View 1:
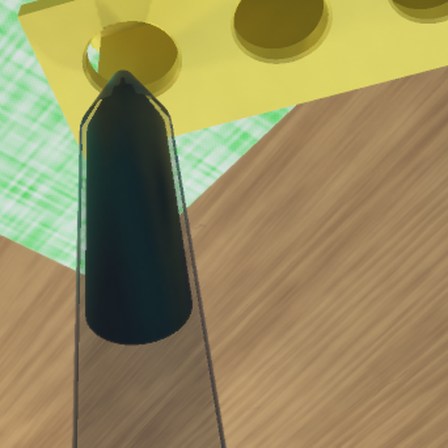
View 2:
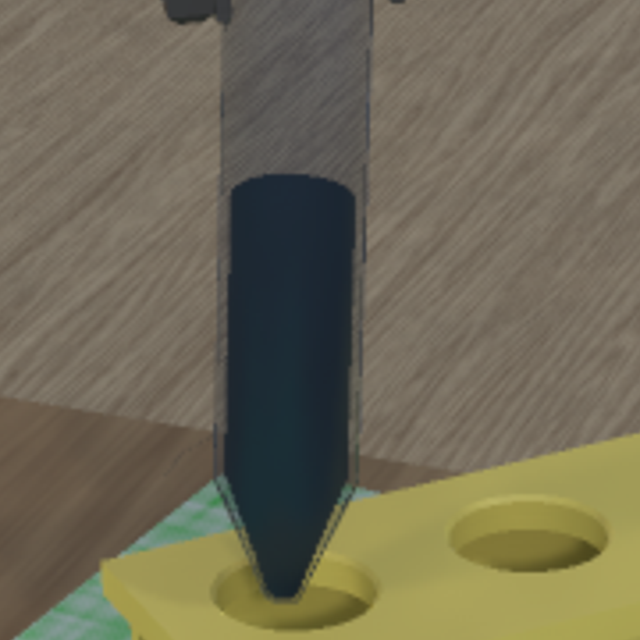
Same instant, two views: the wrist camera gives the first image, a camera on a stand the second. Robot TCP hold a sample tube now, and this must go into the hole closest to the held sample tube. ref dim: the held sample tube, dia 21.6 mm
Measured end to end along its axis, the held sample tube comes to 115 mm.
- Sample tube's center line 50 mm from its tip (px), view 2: (290, 287)
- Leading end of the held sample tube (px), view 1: (122, 78)
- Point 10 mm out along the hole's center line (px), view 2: (293, 529)
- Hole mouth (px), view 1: (132, 62)
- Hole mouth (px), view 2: (295, 589)
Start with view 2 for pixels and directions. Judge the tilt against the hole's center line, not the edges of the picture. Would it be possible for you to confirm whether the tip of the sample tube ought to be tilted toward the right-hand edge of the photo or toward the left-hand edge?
It ought to be tilted toward the right-hand edge.
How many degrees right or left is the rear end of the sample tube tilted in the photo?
4° right.
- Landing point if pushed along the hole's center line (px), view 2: (282, 603)
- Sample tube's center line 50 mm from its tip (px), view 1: (134, 240)
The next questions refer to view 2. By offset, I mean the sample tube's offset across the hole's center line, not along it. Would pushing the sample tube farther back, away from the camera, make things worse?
No
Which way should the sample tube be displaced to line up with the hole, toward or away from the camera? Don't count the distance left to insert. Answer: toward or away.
away
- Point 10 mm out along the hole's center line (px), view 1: (132, 86)
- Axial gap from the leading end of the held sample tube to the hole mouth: 1 mm
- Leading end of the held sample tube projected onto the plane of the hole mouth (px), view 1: (122, 75)
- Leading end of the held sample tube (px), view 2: (282, 596)
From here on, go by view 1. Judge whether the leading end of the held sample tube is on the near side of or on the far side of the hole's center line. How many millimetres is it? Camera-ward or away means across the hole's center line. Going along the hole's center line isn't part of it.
Far side, 4 mm
